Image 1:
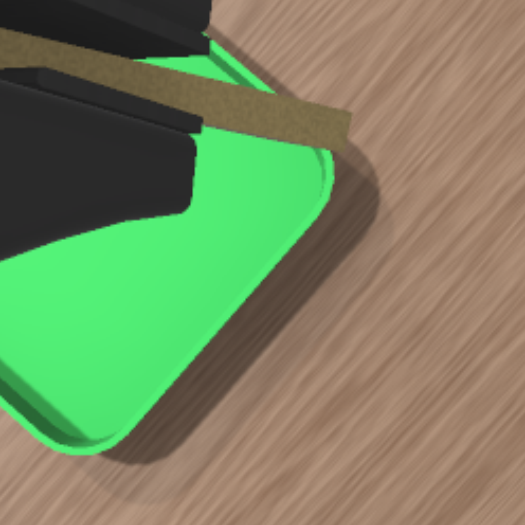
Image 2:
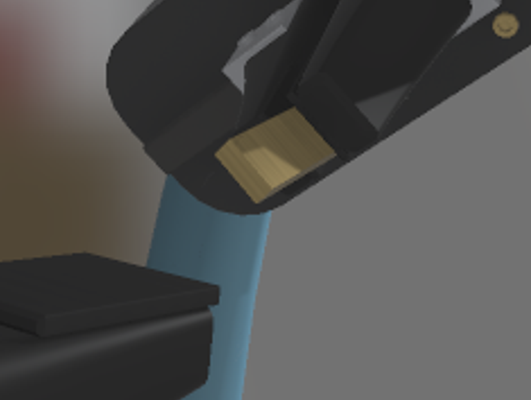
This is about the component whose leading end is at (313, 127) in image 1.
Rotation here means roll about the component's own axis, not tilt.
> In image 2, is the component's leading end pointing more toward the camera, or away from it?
Toward
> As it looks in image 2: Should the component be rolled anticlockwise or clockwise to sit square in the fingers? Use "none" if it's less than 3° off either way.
Clockwise
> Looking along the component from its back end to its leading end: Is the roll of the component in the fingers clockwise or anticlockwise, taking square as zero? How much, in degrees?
Clockwise, 9°
